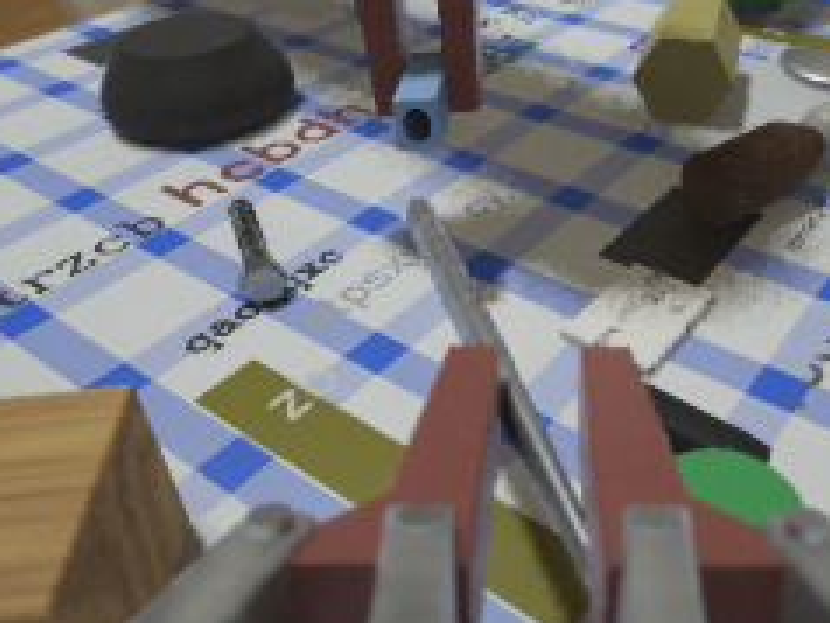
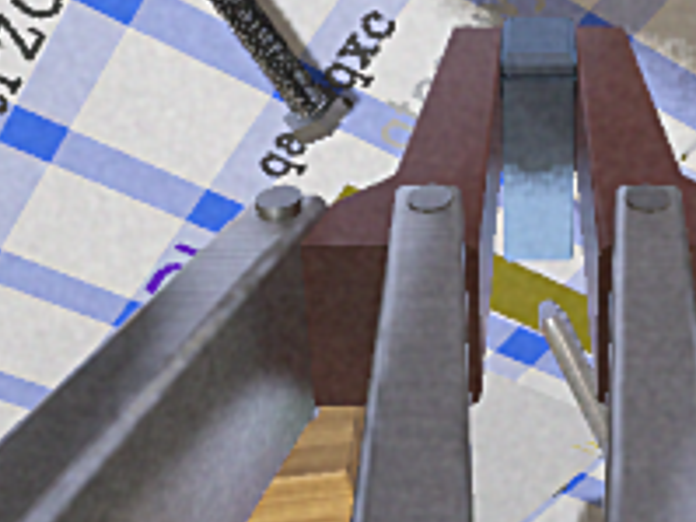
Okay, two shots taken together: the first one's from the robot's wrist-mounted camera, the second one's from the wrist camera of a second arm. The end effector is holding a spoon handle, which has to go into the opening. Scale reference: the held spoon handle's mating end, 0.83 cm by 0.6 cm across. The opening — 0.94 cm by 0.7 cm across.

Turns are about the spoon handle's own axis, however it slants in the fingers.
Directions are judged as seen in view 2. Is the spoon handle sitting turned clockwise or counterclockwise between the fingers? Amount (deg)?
Counterclockwise, 18 degrees
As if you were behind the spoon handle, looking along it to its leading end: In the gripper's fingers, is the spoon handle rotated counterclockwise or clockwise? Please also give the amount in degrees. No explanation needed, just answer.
Clockwise, 18 degrees
